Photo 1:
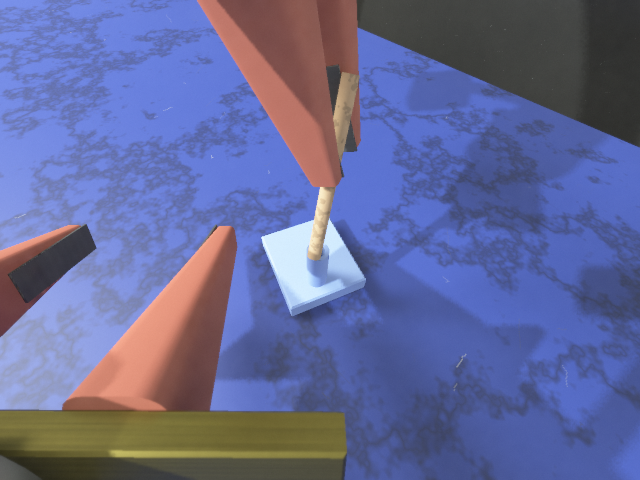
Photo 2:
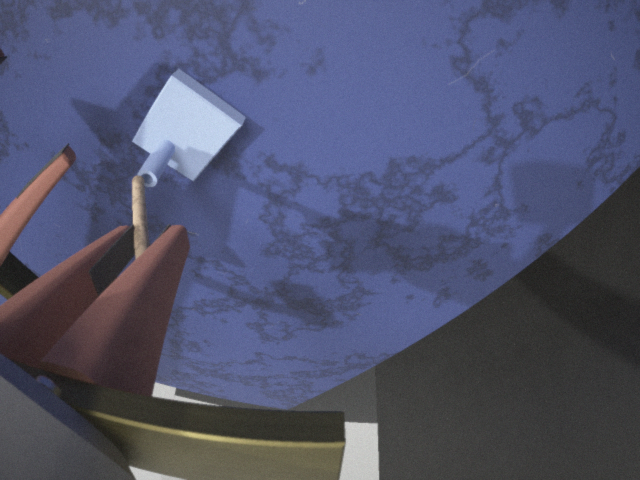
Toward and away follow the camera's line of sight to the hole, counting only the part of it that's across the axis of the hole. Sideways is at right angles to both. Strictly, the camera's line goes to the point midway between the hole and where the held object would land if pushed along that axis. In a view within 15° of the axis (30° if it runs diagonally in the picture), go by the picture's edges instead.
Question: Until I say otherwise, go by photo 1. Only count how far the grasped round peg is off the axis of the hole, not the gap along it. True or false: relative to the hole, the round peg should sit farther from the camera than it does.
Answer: True
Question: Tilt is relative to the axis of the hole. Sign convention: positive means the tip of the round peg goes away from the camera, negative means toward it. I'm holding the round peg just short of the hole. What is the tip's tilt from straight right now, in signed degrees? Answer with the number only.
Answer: -25.8
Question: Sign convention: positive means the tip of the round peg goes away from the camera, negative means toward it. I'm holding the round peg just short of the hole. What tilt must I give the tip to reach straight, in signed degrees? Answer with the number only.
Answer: 25.8
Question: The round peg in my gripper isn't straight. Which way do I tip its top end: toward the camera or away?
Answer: Toward the camera.
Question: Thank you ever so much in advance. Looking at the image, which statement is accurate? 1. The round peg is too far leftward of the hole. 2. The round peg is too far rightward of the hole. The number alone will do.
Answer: 1
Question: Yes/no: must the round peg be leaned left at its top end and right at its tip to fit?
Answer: yes
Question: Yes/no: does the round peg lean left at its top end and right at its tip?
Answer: no
